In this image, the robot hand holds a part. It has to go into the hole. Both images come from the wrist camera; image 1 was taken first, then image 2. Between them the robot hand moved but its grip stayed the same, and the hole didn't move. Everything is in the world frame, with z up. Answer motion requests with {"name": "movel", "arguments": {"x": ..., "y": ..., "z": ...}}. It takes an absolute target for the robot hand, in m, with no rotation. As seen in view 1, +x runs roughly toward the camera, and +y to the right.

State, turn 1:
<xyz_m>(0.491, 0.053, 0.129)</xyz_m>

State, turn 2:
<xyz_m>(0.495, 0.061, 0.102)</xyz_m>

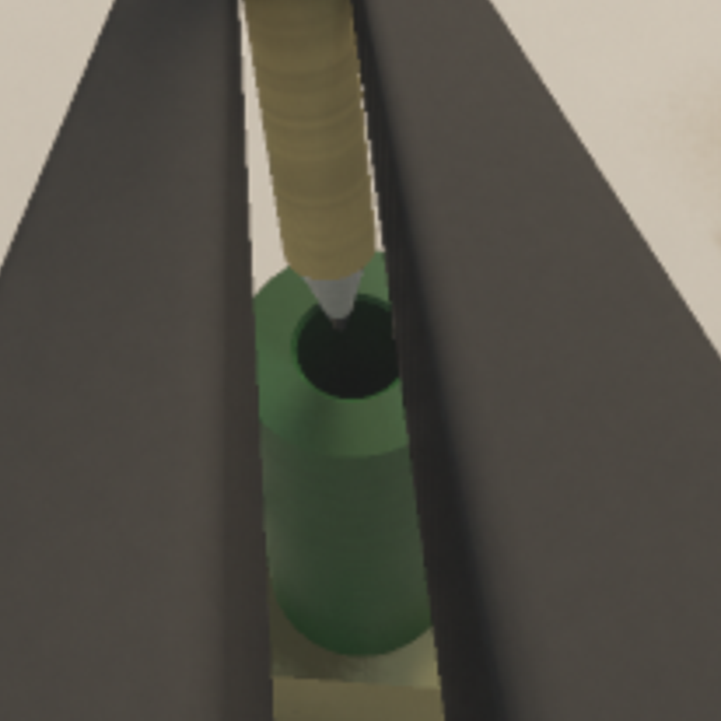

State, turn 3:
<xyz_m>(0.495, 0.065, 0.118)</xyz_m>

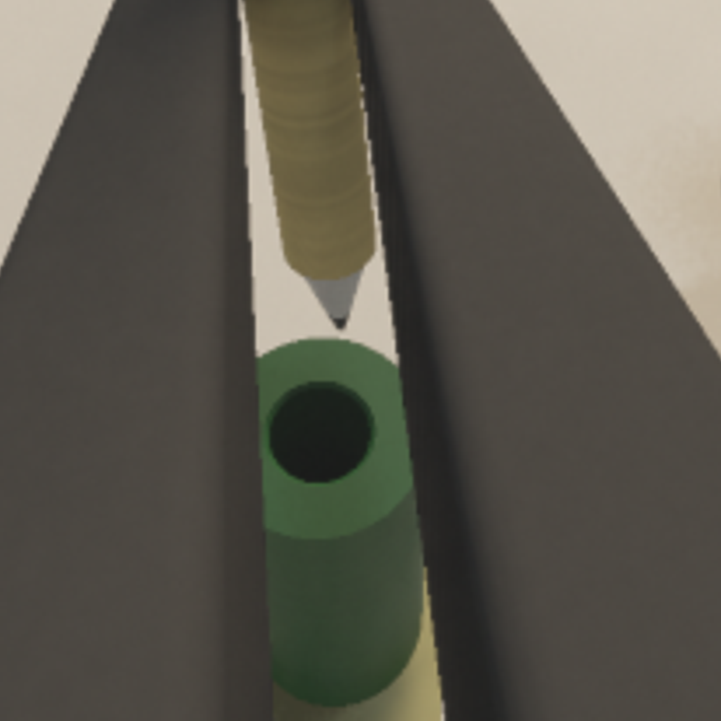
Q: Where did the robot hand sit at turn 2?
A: (0.495, 0.061, 0.102)
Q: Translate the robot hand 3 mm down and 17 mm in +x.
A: {"name": "movel", "arguments": {"x": 0.512, "y": 0.065, "z": 0.115}}
